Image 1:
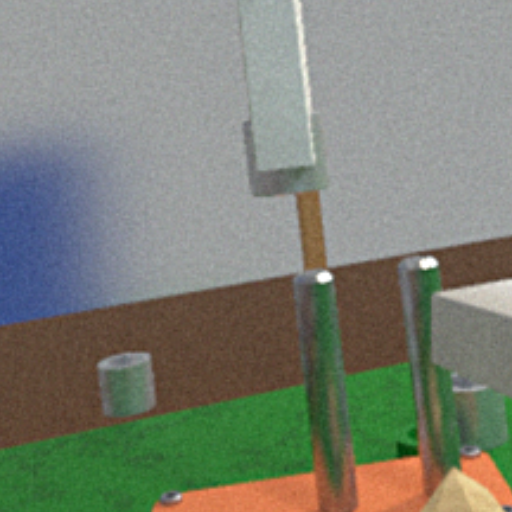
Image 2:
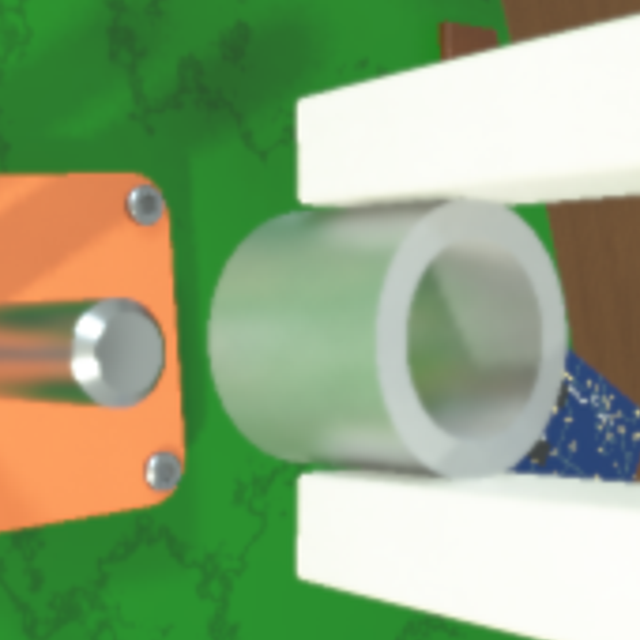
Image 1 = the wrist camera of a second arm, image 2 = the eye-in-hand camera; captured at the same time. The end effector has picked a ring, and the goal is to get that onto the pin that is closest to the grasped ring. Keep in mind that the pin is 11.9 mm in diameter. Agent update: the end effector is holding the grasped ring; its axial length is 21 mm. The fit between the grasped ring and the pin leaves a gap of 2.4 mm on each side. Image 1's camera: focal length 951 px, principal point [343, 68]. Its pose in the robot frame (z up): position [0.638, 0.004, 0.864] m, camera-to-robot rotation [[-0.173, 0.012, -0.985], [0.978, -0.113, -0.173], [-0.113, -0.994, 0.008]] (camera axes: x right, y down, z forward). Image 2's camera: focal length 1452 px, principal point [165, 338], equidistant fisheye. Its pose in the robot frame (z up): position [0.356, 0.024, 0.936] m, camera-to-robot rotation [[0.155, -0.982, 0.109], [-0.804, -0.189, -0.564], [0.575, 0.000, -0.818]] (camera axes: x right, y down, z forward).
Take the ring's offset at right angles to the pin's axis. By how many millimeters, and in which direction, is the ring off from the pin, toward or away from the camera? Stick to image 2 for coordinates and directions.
3.4 mm away from the camera
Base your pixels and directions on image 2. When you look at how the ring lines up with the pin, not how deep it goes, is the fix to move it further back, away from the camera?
No
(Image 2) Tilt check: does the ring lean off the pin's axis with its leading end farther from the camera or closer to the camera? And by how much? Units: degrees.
0°
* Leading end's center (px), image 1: [290, 190]
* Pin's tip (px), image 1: [312, 272]
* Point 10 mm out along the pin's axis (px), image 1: [308, 238]
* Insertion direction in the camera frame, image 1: [0.11, 0.99, -0.01]
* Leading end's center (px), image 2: [306, 337]
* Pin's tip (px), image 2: [129, 353]
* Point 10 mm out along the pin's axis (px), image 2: [185, 353]
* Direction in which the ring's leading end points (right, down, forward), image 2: [-0.58, -0.01, 0.82]
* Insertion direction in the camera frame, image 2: [-0.57, 0.00, 0.82]
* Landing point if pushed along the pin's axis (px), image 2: [155, 337]
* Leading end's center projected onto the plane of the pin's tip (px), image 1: [300, 275]
